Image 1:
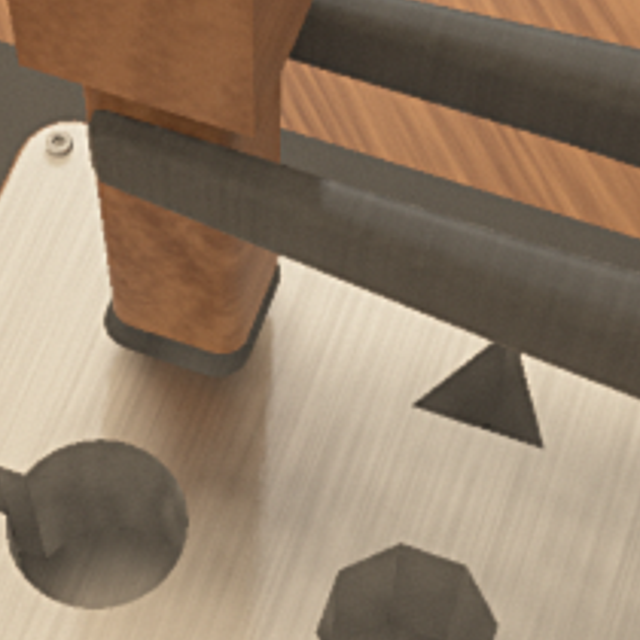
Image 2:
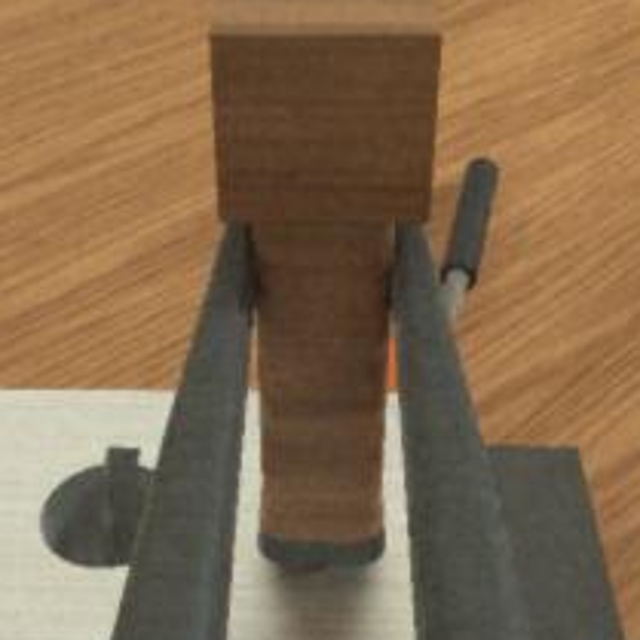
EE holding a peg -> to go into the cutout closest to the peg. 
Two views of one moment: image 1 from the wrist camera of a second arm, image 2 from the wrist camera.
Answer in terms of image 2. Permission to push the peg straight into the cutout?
Yes. It's lined up and straight, so push it straight in.
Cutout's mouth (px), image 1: [192, 297]
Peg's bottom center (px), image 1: [196, 279]
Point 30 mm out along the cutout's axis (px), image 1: [186, 189]
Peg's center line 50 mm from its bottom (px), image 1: [184, 79]
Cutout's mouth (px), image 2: [321, 516]
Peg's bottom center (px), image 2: [321, 496]
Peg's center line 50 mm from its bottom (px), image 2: [323, 257]
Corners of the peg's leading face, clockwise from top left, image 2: [266, 454], [377, 456], [381, 541], [261, 539]
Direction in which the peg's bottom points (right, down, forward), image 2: [0.01, 0.83, 0.56]
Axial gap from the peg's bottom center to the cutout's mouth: 5.5 mm
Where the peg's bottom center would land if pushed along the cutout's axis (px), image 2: [321, 518]
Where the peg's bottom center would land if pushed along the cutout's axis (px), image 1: [197, 298]
